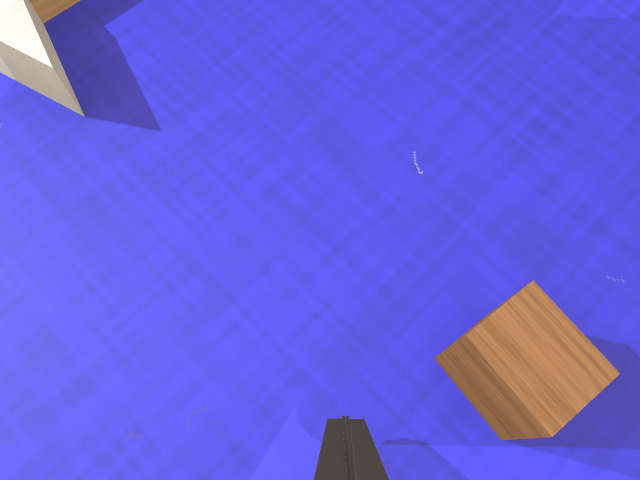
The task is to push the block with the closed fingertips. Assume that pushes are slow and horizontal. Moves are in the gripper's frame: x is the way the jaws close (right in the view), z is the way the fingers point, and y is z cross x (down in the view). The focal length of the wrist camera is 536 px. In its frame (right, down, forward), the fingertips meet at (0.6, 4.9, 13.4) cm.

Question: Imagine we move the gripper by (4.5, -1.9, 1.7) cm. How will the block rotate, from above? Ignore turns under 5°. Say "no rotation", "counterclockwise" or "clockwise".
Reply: clockwise

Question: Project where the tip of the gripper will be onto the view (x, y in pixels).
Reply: (510, 338)

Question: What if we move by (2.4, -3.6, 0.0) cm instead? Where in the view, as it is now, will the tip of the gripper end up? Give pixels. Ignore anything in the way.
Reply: (456, 311)

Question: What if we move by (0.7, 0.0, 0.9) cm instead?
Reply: (368, 412)
